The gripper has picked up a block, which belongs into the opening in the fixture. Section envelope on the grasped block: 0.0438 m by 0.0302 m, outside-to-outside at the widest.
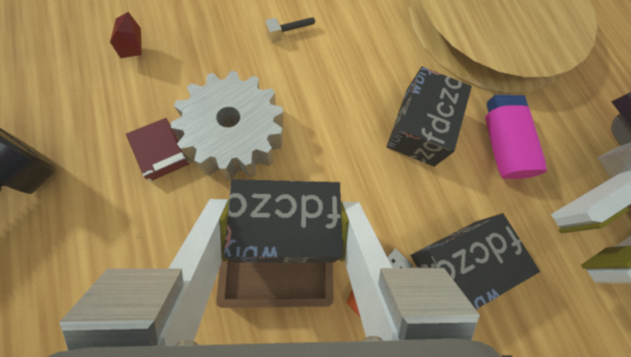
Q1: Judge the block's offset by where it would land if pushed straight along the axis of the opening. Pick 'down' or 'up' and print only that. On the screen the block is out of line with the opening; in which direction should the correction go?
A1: down

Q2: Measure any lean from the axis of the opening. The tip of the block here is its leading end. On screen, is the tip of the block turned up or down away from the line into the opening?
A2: down

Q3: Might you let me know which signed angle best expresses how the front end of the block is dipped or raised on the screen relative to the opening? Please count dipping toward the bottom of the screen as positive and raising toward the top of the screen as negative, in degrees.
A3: +2°

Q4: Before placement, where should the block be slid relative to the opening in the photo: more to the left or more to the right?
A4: It should be slid more to the left.

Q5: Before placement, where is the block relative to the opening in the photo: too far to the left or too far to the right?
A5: It's too far to the right.

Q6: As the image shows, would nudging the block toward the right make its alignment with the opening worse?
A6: Yes
